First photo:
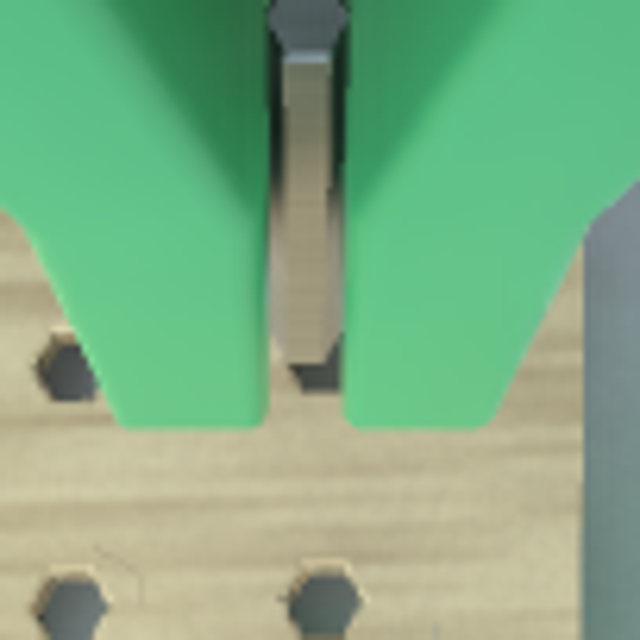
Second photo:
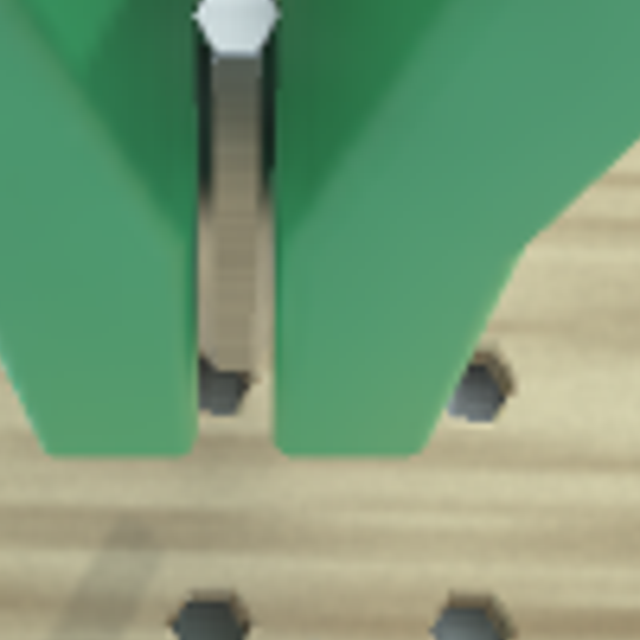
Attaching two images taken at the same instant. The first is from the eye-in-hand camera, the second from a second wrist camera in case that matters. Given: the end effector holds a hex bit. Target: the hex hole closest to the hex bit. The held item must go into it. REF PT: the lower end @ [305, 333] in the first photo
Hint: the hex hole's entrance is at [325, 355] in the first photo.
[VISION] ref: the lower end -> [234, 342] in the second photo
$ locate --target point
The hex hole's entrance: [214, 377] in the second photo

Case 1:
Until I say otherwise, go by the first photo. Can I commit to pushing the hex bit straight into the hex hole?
Not yet. Tilt the hex bit's rear end 5.6° to the left, pivoting on its lower end. Shift the hex bit 0.7 mm to the right. Then slide it straight in.

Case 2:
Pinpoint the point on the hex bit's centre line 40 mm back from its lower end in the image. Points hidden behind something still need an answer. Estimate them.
[307, 22]

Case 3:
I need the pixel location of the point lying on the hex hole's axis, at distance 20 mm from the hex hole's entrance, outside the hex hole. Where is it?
[286, 231]

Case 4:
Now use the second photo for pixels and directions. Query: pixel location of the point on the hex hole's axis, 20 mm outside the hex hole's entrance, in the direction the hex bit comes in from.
[255, 248]

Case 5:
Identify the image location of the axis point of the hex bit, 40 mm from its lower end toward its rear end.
[237, 19]

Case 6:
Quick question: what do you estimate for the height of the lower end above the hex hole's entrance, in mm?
5.0 mm

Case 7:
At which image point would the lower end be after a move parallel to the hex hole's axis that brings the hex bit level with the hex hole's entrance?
[225, 371]

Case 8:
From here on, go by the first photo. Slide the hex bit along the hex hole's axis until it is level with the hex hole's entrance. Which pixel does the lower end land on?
[314, 361]
